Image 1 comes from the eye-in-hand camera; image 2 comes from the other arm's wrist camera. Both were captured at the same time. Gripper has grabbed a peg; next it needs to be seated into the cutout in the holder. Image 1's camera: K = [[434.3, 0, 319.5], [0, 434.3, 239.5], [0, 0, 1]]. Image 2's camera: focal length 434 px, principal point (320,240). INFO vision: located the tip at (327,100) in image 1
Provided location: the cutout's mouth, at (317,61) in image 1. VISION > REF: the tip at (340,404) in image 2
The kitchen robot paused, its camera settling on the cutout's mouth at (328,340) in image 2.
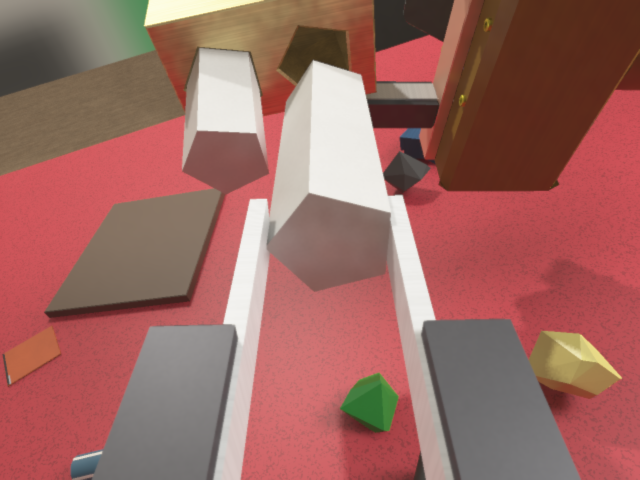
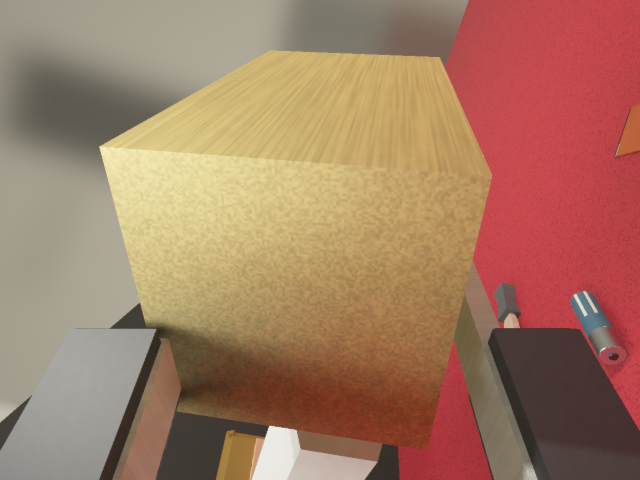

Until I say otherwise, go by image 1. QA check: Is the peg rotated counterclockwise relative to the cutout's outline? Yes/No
No
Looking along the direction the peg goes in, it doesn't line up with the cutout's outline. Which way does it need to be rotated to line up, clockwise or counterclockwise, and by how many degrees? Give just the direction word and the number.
counterclockwise 7
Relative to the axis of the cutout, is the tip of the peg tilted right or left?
Right
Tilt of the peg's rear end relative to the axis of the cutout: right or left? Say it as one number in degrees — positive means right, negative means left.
-5
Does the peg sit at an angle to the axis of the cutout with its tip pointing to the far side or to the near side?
Far side
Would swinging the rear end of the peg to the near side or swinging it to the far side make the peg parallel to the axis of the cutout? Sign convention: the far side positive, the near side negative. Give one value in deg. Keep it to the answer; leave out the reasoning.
14
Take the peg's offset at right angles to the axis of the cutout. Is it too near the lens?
No
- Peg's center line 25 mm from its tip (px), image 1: (328,128)
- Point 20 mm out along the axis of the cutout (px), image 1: (324,88)
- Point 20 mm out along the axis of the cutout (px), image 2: (326,396)
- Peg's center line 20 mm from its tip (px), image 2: (322,439)
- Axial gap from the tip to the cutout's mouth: 22.3 mm
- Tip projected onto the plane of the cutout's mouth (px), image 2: (344,342)
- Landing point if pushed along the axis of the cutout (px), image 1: (318,69)
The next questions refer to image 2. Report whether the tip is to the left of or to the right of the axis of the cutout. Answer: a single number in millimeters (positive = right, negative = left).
3.6
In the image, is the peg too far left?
No
